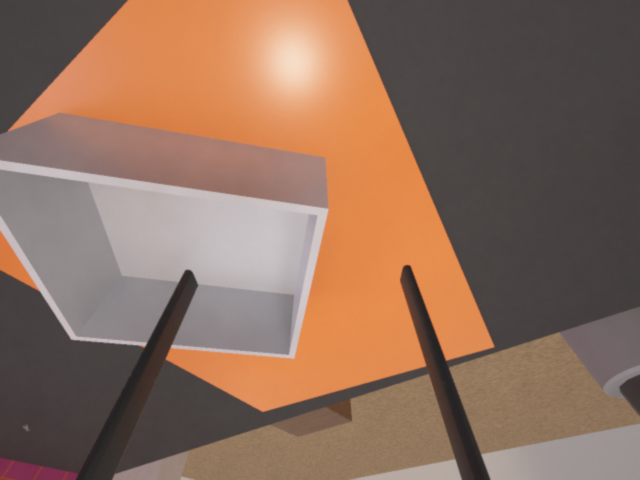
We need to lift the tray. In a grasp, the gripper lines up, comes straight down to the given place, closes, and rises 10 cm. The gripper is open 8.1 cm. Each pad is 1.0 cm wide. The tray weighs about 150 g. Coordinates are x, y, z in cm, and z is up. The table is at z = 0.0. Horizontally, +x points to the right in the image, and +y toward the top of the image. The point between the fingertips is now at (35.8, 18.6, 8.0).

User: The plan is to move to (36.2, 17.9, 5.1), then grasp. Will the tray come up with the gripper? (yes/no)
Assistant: no

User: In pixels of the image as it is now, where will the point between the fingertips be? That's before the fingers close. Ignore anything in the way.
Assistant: (310, 243)

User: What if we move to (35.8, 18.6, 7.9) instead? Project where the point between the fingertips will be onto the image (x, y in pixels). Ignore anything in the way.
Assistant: (298, 272)

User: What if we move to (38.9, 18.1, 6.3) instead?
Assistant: (367, 255)

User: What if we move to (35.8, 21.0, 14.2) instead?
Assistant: (272, 432)

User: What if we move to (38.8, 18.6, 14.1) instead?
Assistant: (413, 463)
